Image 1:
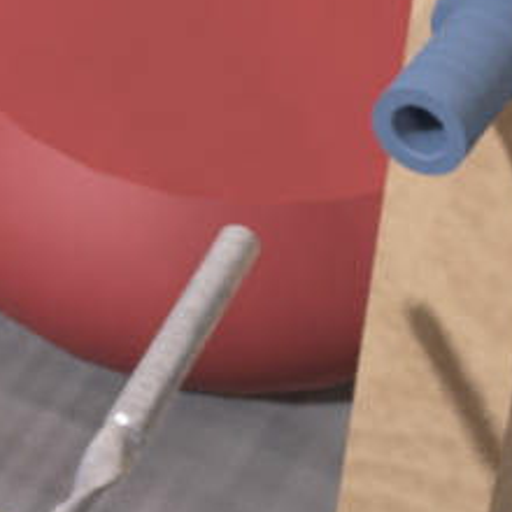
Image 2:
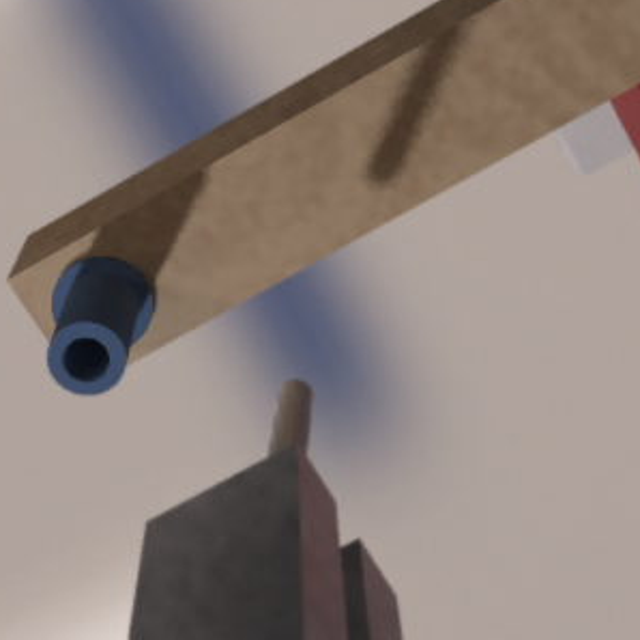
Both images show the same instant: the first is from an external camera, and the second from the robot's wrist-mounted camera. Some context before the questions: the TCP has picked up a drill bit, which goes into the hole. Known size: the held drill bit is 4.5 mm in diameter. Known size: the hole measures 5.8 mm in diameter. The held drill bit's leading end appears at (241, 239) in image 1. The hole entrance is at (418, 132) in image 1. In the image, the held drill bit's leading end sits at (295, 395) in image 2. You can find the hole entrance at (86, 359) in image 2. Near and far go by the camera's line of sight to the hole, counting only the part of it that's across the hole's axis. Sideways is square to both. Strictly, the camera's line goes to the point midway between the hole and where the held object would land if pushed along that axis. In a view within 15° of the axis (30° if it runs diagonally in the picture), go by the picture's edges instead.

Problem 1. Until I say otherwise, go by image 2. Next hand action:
Tilt the drill bit's back end 4° to the right and 6° away from the viewer, pivoting on its leading end. Move the drill bit 27 mm to the left. Then guide it straight in.
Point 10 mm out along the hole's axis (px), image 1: (372, 189)
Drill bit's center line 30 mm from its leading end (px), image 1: (121, 437)
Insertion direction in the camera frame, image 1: [0.48, -0.48, 0.73]
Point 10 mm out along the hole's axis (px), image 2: (76, 393)
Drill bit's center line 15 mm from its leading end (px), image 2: (289, 437)
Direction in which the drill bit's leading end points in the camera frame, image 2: [0.06, -0.16, 0.99]
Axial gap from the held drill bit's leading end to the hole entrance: 3 mm
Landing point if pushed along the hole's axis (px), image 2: (295, 385)
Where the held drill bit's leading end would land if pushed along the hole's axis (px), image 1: (254, 224)
